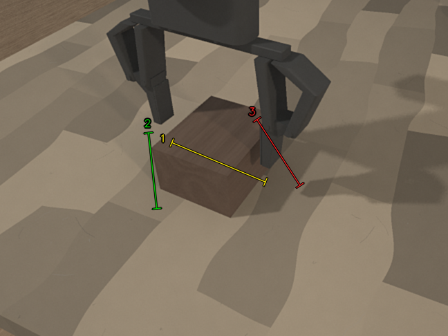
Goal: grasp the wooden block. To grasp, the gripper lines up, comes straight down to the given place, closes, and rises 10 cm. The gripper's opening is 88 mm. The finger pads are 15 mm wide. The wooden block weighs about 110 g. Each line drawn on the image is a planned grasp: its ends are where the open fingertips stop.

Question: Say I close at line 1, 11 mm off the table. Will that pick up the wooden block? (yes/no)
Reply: yes
